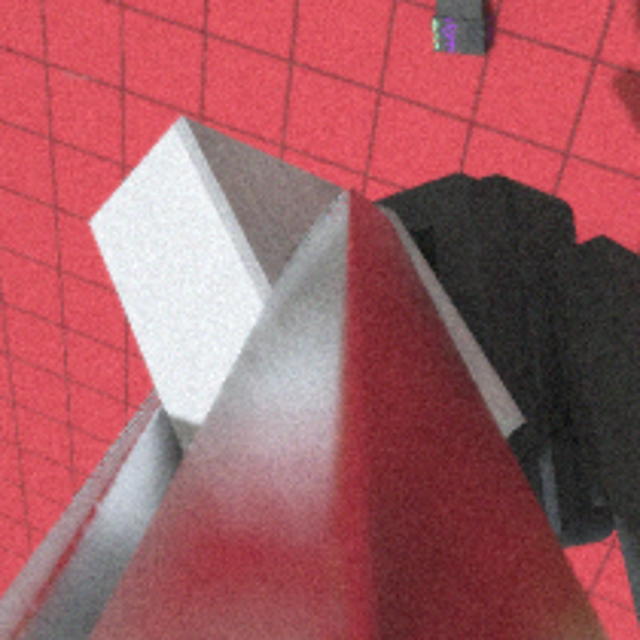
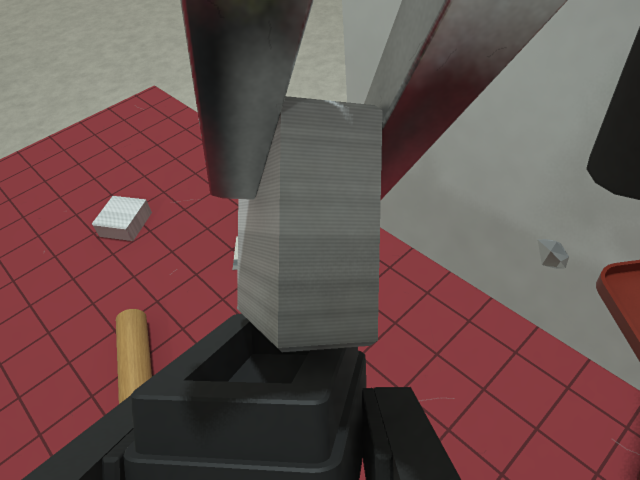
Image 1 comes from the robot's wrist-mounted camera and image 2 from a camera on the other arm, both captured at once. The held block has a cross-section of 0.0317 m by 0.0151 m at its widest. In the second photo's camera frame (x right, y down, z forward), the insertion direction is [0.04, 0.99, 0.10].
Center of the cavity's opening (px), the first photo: (395, 369)
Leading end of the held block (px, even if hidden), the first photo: (413, 351)
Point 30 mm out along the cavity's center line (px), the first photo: (204, 352)
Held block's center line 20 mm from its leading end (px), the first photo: (299, 321)
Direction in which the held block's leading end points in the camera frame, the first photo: [0.56, 0.19, 0.80]
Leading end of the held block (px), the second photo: (297, 327)
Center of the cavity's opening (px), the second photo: (267, 345)
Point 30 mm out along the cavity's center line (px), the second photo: (258, 169)
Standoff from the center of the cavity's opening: 2.9 mm
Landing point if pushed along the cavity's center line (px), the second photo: (298, 344)
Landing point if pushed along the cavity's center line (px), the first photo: (428, 353)
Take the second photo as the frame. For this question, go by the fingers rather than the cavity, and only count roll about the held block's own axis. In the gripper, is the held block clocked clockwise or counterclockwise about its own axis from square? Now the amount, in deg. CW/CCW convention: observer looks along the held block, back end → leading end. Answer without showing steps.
0 degrees
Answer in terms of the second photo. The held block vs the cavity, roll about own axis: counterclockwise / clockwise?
Counterclockwise
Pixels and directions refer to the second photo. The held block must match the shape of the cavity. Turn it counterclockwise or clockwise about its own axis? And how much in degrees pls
29 degrees clockwise
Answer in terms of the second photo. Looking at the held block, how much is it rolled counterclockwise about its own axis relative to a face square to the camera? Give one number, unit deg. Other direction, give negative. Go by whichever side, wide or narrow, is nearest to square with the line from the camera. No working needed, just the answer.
17
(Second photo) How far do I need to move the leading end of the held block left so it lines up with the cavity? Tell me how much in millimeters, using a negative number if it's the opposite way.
5.3
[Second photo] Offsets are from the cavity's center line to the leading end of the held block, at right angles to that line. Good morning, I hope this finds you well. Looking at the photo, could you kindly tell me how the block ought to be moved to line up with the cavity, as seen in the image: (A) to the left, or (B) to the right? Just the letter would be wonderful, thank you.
A
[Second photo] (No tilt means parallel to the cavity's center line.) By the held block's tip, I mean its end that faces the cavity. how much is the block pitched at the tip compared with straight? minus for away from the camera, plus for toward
+4°
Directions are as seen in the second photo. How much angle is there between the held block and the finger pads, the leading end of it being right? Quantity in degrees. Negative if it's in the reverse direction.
0
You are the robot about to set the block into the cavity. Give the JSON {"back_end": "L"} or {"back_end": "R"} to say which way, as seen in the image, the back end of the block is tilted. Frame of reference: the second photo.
{"back_end": "R"}
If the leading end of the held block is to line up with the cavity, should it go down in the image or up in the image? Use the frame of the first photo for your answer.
Down
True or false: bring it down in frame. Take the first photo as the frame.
True
